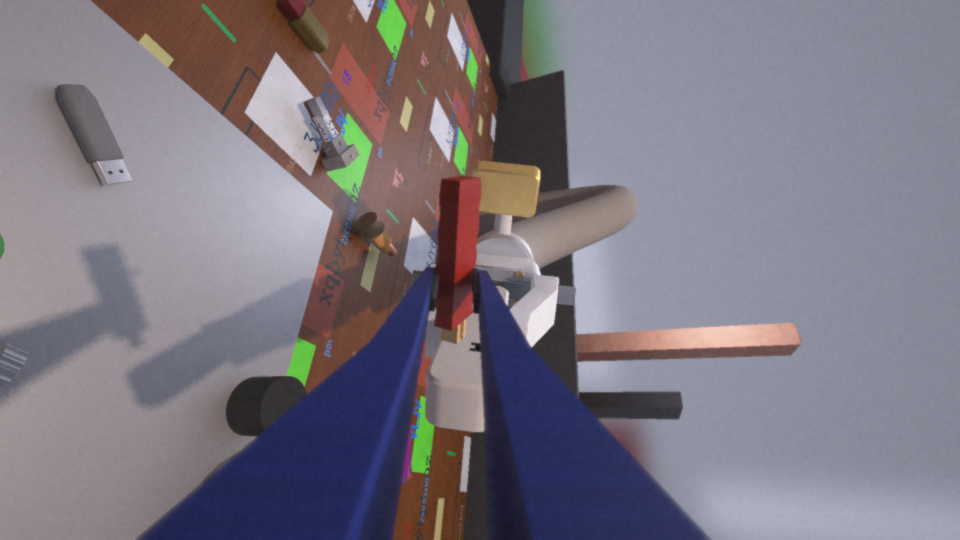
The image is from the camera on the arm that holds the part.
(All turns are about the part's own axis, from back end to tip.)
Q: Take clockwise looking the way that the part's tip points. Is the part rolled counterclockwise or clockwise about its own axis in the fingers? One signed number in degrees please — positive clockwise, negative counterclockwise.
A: 26
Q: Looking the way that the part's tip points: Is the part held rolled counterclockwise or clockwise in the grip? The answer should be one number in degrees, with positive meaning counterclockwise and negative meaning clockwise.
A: -26
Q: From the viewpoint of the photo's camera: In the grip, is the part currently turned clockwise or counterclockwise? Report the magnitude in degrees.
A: 26° clockwise
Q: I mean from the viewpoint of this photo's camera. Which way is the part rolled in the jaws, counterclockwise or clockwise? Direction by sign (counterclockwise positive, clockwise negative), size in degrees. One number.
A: -26
